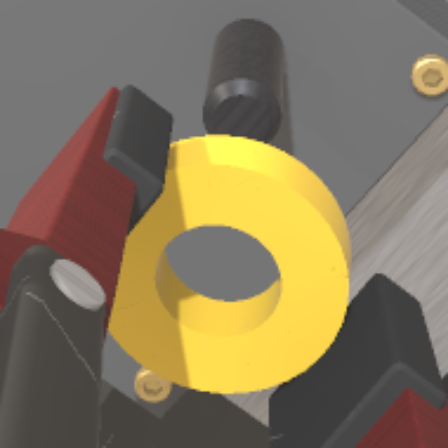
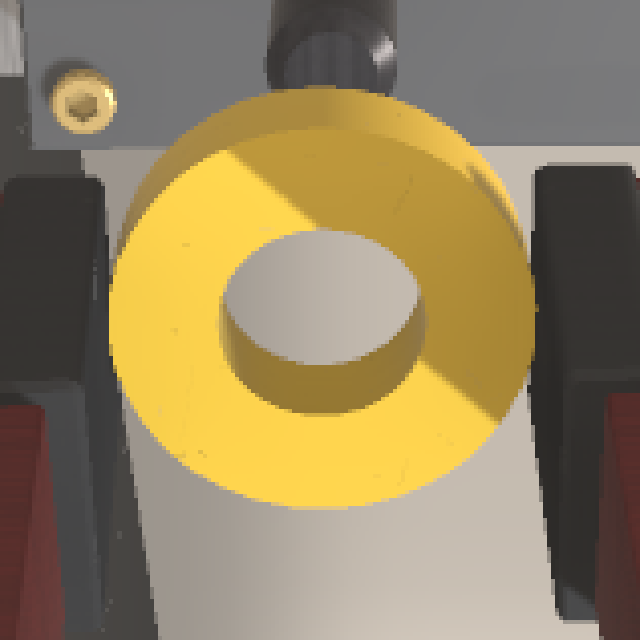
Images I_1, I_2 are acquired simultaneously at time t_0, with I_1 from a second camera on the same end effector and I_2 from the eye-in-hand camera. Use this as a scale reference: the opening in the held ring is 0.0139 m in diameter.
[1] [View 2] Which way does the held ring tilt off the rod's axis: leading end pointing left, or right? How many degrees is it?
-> left, 2 deg
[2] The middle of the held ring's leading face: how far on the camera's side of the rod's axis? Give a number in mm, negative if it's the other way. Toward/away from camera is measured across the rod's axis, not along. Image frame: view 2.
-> 0
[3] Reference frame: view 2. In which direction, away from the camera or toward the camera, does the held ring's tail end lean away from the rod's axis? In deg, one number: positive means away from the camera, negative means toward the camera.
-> -3
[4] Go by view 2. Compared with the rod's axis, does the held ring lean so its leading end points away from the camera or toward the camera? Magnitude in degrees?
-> away, 3 deg
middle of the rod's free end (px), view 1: (241,120)
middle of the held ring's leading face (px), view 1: (225,247)
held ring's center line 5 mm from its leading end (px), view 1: (220,271)
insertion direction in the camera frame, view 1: [0.07, -0.29, 0.96]
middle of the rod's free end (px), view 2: (330,75)
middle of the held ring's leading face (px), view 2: (320,275)
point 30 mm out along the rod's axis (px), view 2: (320,259)
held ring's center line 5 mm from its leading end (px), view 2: (321,309)
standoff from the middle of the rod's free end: 33 mm
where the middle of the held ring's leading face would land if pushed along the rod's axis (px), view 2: (332,71)
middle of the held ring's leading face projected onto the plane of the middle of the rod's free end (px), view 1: (239,122)
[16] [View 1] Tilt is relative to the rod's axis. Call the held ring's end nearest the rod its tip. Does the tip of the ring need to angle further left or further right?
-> Further left
